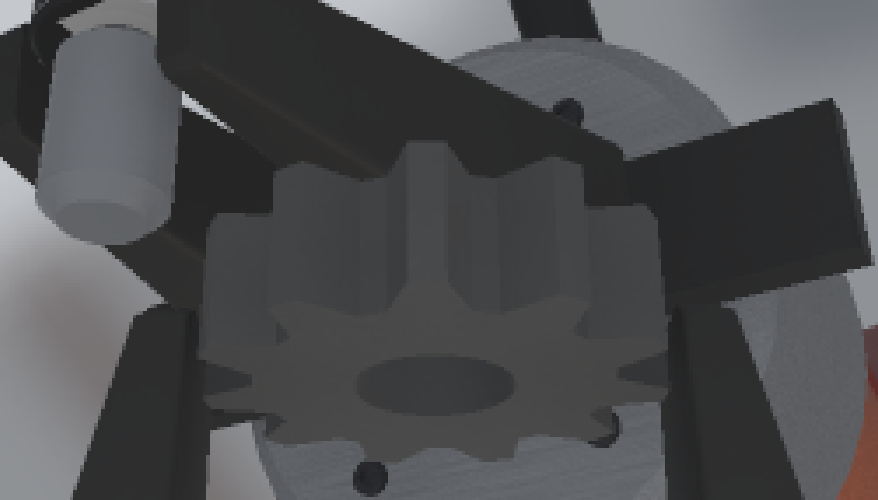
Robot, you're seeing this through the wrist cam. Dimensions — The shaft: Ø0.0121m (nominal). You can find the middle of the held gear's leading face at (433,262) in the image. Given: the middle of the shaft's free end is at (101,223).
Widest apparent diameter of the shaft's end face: 92 px
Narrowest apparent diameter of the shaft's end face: 44 px
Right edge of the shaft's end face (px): (147,225)
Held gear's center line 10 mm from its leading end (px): (434,369)
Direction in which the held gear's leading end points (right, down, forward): [-0.01, -0.89, 0.46]
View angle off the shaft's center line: 61°
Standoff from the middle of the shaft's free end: 6 mm
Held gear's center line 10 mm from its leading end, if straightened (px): (435,368)
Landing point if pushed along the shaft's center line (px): (432,202)
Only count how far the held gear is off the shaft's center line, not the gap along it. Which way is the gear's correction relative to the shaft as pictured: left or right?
Left
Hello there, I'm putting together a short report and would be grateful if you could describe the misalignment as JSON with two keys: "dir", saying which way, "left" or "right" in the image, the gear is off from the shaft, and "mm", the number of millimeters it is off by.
{"dir": "right", "mm": 29}
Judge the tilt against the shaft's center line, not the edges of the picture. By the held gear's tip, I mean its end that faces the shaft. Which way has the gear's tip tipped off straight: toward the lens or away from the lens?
Toward the lens, by 2°.
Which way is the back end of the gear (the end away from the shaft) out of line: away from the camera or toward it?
Away from the camera
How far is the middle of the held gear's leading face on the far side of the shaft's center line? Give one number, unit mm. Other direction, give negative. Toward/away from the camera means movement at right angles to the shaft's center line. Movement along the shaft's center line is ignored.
-7
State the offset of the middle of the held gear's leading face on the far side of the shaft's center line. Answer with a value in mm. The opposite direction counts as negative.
-7
